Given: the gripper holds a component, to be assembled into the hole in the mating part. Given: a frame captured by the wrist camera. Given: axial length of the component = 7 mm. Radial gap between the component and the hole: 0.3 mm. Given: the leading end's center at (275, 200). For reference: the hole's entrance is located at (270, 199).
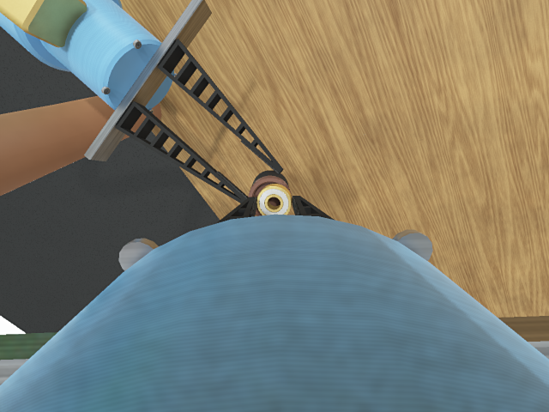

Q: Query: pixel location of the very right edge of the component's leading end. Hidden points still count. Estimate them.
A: (292, 200)
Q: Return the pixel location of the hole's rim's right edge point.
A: (287, 199)
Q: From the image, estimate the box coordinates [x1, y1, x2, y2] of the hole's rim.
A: [252, 182, 287, 215]
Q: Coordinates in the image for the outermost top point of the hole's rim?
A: (269, 182)
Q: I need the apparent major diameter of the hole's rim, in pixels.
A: 34
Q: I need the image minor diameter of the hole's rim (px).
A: 33
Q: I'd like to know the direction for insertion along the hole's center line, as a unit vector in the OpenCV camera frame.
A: [-0.01, -0.26, 0.96]
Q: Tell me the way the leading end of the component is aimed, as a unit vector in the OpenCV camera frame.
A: [0.12, -0.28, 0.95]
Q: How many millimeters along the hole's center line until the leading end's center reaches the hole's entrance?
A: Can't tell exactly when looking along the axis: roughly 0 to 8 mm. A side view would settle it.
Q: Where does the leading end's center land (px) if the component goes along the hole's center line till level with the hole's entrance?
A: (275, 199)
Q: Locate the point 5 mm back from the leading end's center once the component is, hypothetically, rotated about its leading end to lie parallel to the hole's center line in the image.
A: (275, 202)
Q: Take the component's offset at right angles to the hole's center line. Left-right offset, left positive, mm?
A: -3.1 mm
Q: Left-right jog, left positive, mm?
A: 3.1 mm
